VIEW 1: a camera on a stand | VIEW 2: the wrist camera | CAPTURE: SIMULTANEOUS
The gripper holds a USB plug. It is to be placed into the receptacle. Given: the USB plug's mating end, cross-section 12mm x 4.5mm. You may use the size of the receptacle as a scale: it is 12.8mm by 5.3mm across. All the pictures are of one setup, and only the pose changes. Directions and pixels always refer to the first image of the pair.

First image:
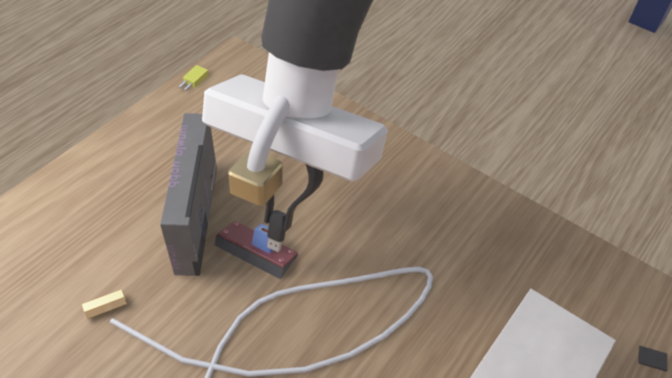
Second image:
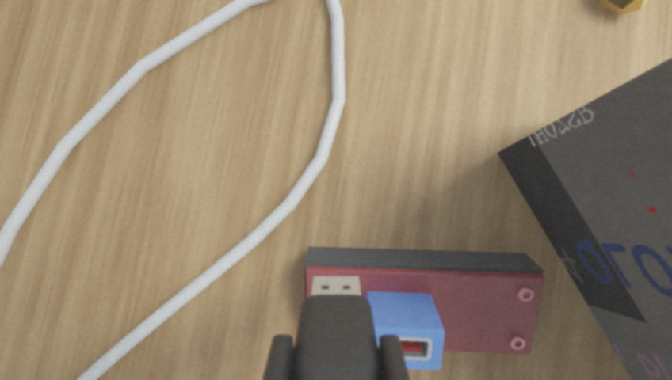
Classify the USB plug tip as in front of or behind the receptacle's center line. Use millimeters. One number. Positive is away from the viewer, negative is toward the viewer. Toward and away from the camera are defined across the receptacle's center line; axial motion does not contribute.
-25.9

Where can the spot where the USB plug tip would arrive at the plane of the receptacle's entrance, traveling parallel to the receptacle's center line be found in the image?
(273, 249)

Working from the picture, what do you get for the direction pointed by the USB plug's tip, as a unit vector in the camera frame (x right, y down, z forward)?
[-0.17, 0.86, 0.49]

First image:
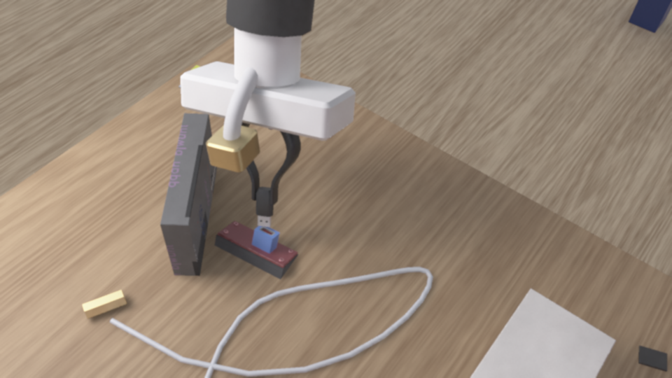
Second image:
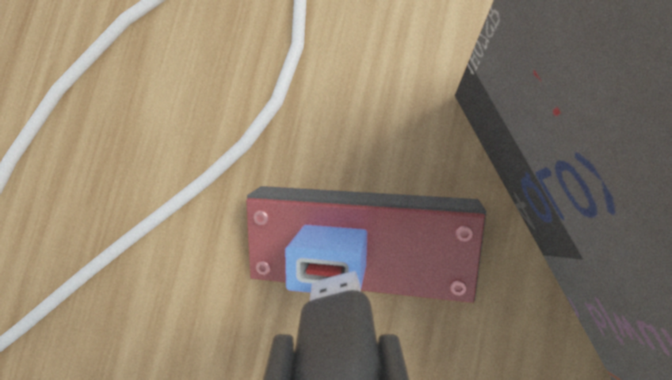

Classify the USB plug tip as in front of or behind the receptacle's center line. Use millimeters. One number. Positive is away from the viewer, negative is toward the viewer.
2.7

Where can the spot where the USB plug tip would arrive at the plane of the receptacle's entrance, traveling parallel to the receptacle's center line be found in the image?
(263, 228)

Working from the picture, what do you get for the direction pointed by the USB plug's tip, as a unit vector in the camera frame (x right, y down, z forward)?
[-0.06, 0.90, 0.43]

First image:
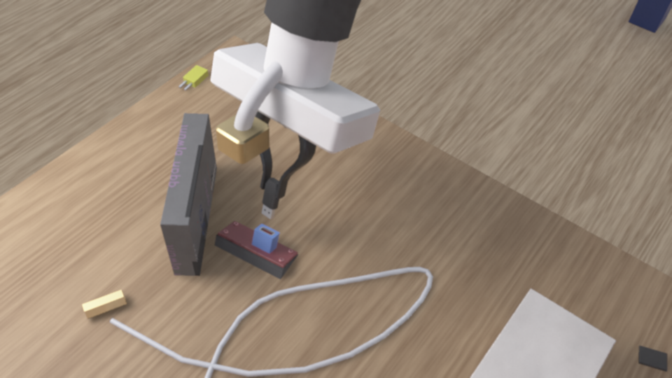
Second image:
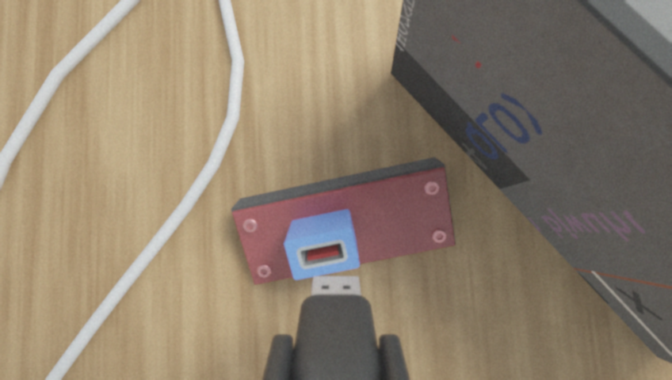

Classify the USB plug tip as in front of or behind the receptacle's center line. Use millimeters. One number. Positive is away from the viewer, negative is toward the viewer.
3.4

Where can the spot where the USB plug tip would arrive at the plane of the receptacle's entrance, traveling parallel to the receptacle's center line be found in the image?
(264, 228)

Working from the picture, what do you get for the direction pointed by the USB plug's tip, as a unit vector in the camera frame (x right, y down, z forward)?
[-0.22, 0.84, 0.50]

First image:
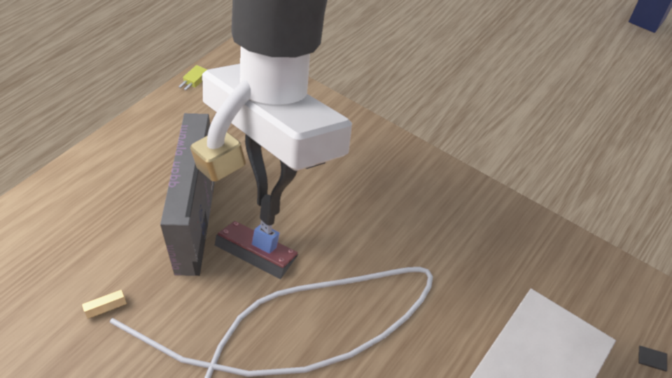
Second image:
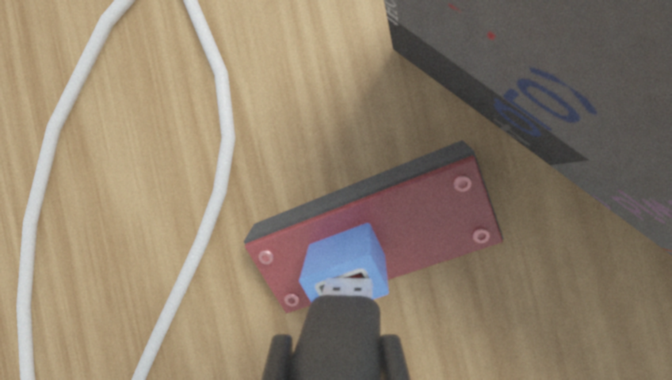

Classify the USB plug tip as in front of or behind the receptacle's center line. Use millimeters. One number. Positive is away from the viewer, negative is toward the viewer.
0.6

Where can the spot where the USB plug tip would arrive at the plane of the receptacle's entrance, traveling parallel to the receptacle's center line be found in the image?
(265, 230)

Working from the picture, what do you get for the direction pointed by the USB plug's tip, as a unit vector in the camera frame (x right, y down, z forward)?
[-0.15, 0.78, 0.61]

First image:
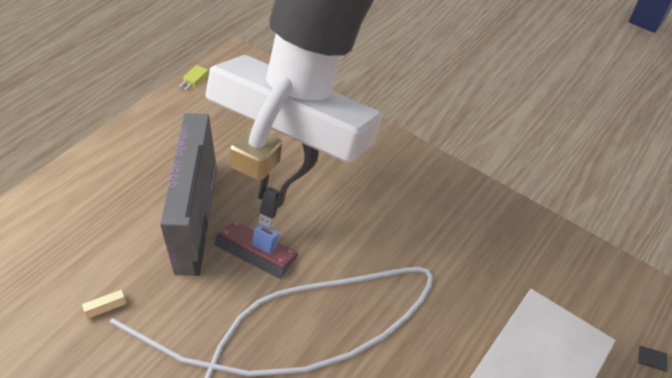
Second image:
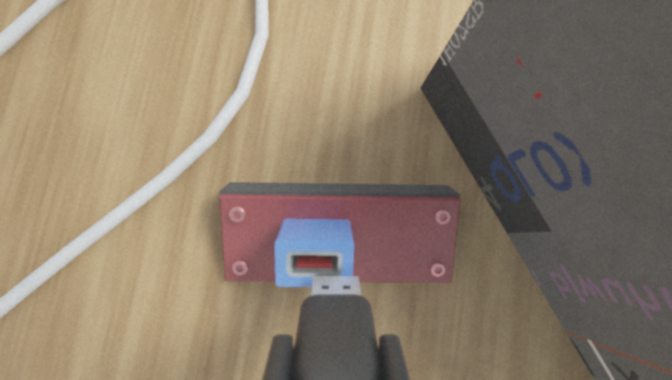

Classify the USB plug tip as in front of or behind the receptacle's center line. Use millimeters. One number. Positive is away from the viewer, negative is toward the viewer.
6.3

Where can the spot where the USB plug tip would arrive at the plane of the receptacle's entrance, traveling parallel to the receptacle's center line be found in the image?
(264, 226)

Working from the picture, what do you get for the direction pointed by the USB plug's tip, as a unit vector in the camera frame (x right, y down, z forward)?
[-0.25, 0.84, 0.48]
